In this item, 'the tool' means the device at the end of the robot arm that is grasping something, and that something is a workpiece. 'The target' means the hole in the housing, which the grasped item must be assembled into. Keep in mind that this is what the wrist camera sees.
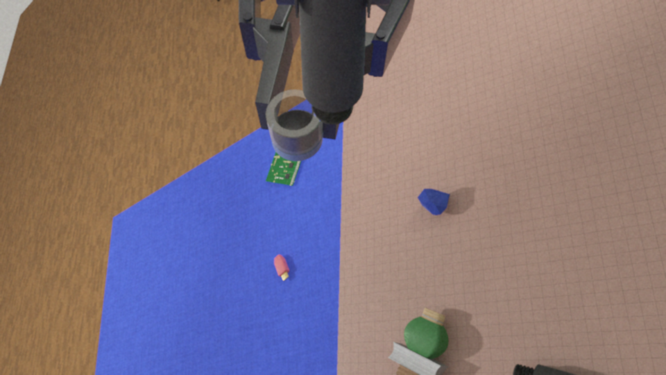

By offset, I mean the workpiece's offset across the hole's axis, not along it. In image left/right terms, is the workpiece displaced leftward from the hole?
No

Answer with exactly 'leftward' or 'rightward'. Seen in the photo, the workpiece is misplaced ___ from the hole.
rightward

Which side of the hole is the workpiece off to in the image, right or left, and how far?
Right, 16.1 mm

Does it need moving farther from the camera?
Yes.
